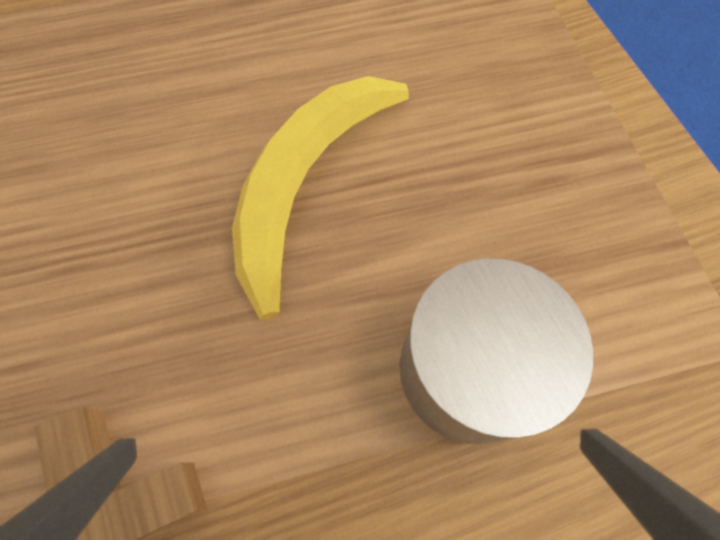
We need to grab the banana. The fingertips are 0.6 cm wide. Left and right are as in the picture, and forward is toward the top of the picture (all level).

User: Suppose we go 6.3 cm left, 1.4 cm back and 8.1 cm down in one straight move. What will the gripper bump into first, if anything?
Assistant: Nothing
